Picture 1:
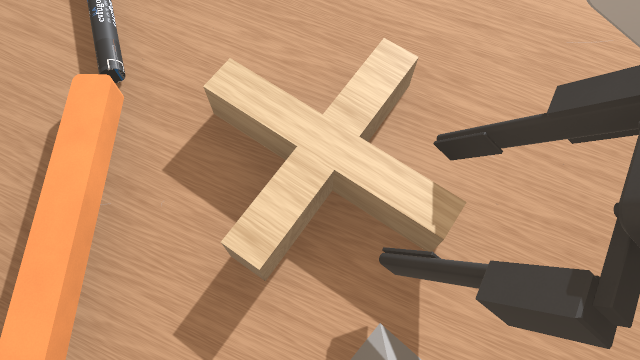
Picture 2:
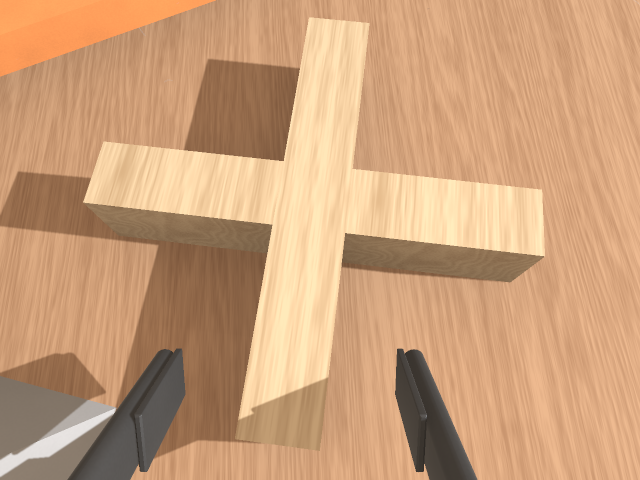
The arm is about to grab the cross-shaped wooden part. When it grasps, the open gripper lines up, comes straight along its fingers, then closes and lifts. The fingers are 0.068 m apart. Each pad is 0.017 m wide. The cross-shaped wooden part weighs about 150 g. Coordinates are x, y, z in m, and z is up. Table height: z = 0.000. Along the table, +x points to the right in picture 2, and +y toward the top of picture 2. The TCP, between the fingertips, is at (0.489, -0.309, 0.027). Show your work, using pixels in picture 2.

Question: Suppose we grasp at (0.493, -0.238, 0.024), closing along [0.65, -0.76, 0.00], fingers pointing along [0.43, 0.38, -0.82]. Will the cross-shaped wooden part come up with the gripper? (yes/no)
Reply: Open fingertips: (249, 122) and (365, 242)
Their height above the table: 0.024 m
Way in: a finger hits the cross-shaped wooden part at (338, 261).
Answer: no
